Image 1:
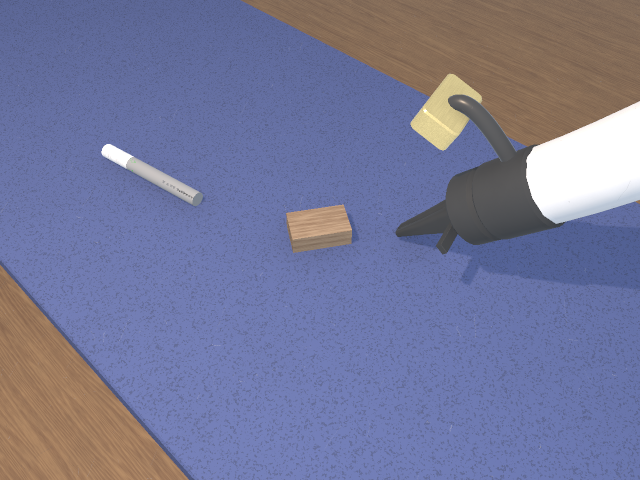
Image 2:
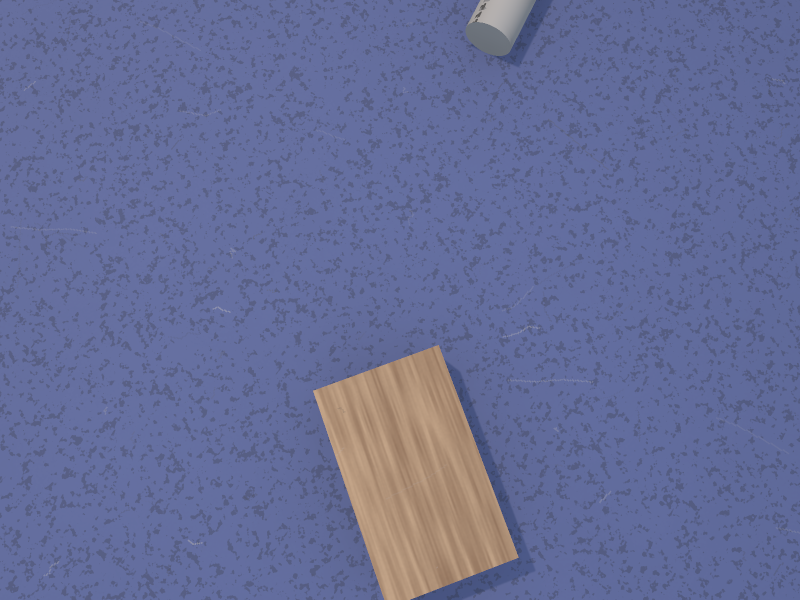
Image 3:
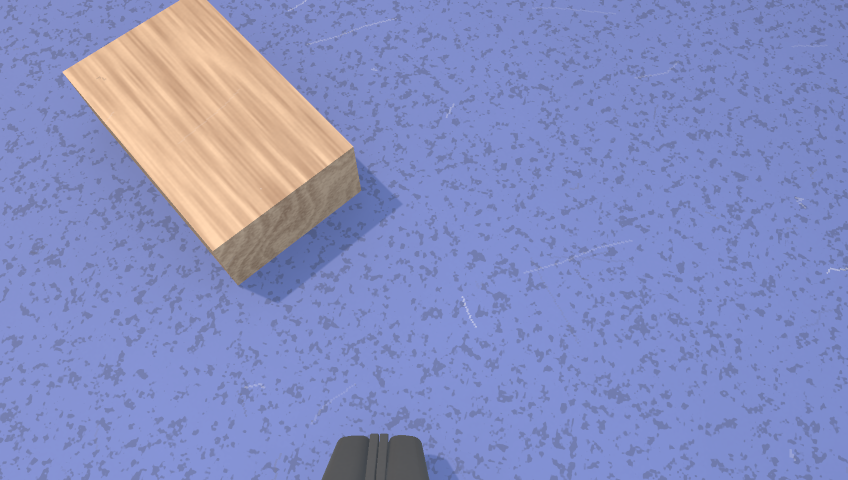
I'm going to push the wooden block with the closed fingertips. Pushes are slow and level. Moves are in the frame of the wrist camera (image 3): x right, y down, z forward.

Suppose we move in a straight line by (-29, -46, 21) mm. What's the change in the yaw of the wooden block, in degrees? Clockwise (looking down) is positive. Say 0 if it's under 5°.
0
